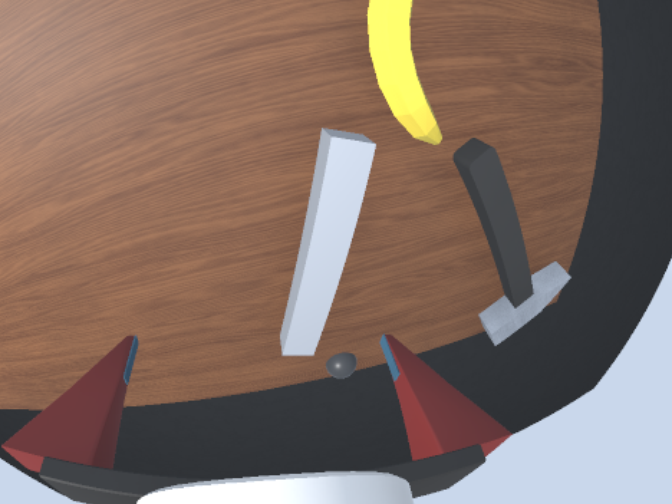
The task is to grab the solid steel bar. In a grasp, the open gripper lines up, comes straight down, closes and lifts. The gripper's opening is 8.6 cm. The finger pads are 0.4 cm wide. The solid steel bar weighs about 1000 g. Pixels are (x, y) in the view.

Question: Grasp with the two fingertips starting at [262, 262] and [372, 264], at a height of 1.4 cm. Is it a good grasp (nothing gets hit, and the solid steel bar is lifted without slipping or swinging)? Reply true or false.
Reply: true
